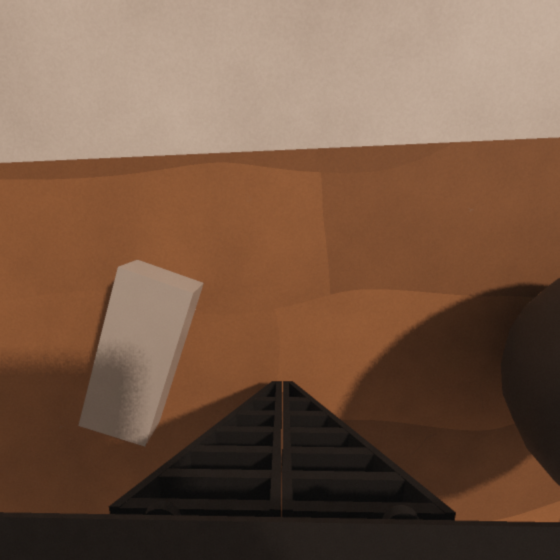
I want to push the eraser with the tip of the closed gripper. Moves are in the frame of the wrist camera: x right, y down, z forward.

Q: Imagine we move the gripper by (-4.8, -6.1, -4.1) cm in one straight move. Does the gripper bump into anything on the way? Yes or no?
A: No
